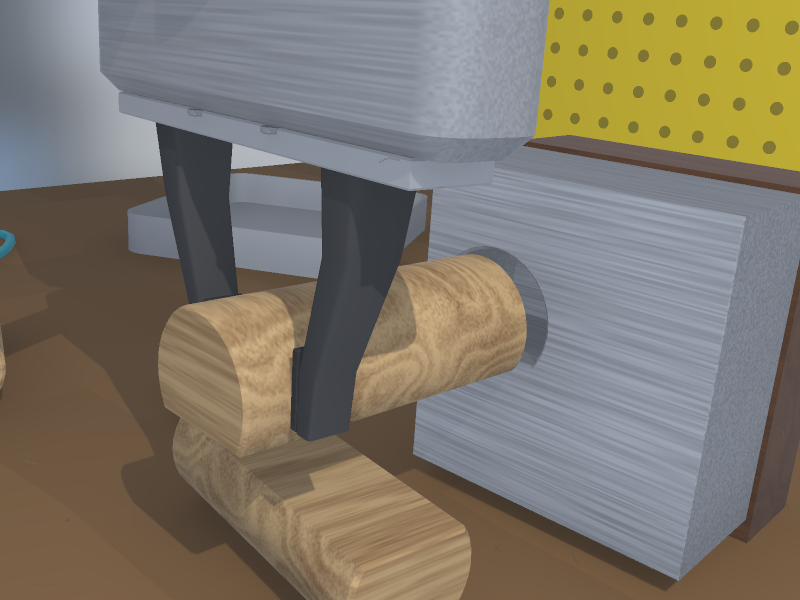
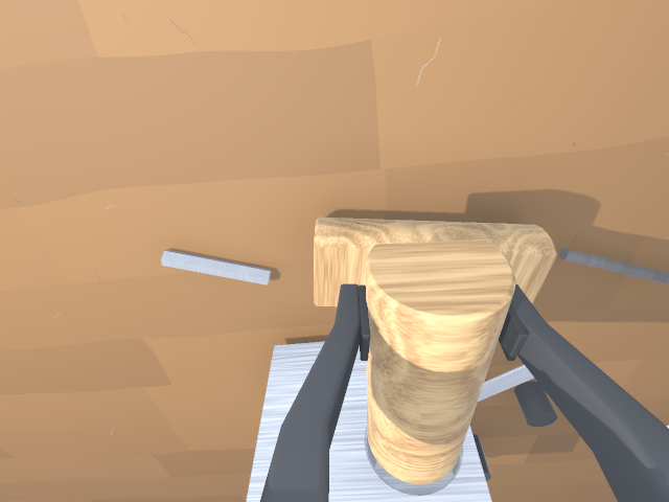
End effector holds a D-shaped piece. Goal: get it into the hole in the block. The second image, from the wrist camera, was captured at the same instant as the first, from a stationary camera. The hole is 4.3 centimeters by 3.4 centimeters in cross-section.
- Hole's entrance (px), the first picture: (489, 314)
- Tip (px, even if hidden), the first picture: (478, 318)
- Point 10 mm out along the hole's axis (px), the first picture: (470, 320)
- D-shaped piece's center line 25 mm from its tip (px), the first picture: (422, 332)
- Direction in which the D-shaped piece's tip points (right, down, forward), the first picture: [0.73, -0.16, 0.67]
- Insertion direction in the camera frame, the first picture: [0.67, -0.19, 0.72]
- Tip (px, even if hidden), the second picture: (412, 433)
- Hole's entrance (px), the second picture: (412, 440)
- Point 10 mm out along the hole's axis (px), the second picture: (412, 429)
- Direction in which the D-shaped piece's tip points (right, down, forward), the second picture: [0.06, 0.80, 0.60]
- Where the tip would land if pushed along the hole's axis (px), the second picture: (412, 439)
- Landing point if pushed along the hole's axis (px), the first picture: (488, 314)
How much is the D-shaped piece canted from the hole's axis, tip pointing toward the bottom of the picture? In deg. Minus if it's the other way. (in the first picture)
+2.8
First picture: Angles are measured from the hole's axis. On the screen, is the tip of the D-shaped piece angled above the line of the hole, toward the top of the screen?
No
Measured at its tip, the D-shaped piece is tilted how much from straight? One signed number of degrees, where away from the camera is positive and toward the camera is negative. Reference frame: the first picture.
-4.0°
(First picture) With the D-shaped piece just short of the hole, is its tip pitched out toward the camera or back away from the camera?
Out toward the camera
